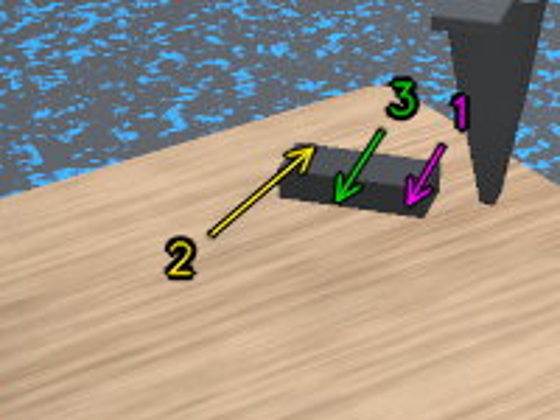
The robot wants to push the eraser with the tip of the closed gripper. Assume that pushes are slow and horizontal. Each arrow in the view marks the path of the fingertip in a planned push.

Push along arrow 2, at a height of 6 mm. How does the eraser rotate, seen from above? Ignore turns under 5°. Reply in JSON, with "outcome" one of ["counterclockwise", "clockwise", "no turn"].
{"outcome": "clockwise"}
